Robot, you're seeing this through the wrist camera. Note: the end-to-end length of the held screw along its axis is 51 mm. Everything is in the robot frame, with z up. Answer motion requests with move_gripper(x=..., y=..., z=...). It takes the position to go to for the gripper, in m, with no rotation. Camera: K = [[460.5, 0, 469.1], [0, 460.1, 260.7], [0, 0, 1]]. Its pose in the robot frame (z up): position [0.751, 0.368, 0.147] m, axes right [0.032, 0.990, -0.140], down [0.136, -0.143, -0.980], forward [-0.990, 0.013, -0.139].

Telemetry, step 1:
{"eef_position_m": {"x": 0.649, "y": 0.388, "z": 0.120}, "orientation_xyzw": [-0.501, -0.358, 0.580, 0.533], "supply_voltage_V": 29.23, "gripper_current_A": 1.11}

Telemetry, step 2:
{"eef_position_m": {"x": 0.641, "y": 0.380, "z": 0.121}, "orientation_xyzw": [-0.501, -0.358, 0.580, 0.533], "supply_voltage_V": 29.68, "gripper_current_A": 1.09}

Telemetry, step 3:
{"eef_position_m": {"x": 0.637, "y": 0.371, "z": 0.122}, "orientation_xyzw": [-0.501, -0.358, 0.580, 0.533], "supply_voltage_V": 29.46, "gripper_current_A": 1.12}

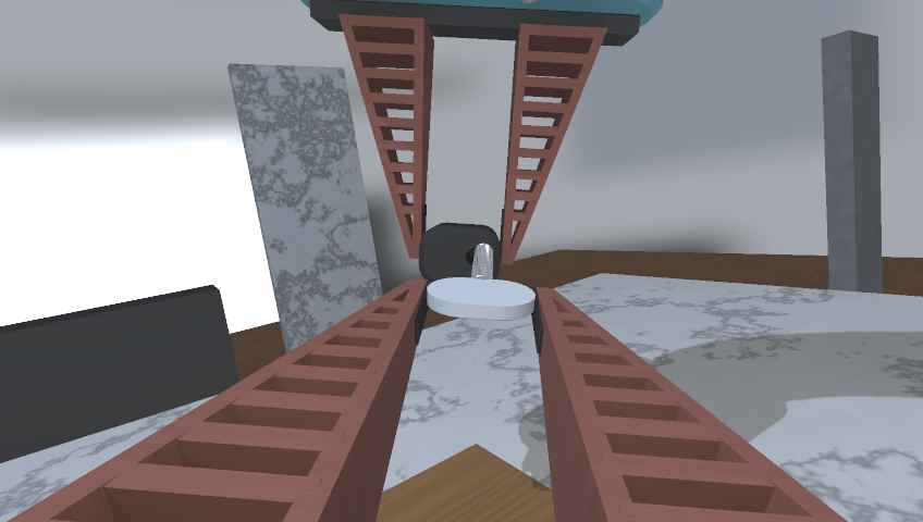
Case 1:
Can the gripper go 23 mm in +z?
move_gripper(x=0.637, y=0.371, z=0.145)
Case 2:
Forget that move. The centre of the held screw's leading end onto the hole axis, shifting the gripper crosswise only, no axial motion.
move_gripper(x=0.637, y=0.368, z=0.120)
